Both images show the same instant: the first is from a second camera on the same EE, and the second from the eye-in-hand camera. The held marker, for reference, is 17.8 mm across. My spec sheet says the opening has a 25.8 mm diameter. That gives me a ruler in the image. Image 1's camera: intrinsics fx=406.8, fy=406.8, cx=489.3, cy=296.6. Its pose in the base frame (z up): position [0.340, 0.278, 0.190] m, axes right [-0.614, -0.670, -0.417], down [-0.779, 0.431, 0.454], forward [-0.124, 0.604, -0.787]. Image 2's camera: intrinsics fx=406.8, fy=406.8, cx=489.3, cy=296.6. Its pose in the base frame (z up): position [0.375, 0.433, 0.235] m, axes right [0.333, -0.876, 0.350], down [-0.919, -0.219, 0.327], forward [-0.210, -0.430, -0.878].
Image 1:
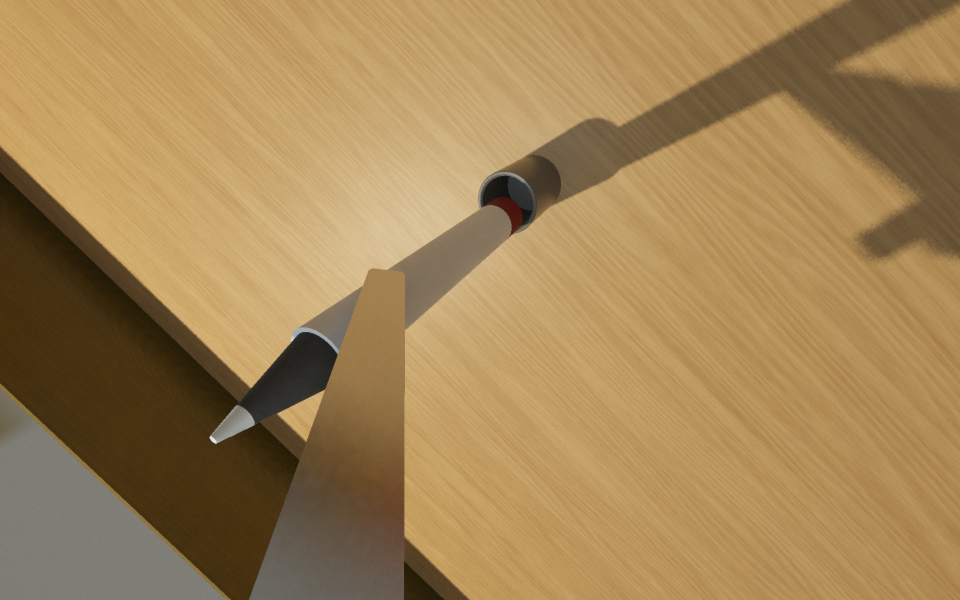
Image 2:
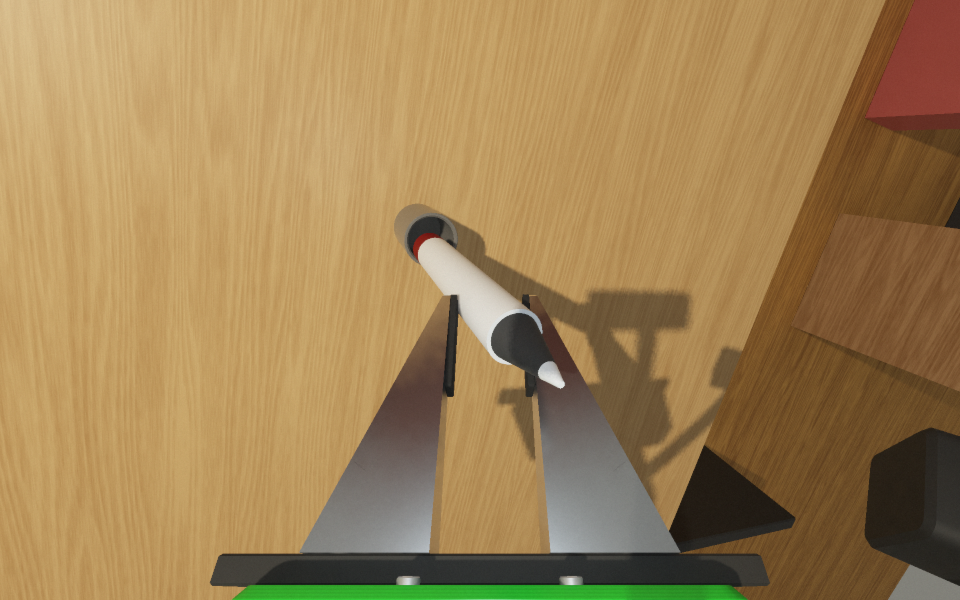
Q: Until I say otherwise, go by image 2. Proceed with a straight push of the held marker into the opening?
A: No. Shift the held marker 2.8 mm right and 3.3 mm up in the image. Then push it straight in.
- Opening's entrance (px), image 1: [506, 203]
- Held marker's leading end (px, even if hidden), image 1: [505, 215]
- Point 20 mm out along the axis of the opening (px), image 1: [488, 216]
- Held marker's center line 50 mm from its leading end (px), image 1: [453, 255]
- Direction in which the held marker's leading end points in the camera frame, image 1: [0.42, -0.46, 0.79]
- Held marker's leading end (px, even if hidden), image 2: [429, 248]
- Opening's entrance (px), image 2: [431, 240]
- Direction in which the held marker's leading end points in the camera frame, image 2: [-0.35, -0.33, 0.88]
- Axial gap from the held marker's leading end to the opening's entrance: 4.7 mm
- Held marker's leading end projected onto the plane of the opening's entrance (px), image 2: [427, 246]
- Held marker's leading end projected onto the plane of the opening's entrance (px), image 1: [509, 212]

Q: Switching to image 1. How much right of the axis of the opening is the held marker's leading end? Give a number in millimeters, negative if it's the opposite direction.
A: 1.7

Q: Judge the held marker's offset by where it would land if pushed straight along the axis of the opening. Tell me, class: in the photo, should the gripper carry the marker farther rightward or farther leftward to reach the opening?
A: It should carry it farther leftward.

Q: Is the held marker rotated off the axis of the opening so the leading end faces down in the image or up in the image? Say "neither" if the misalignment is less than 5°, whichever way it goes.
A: neither
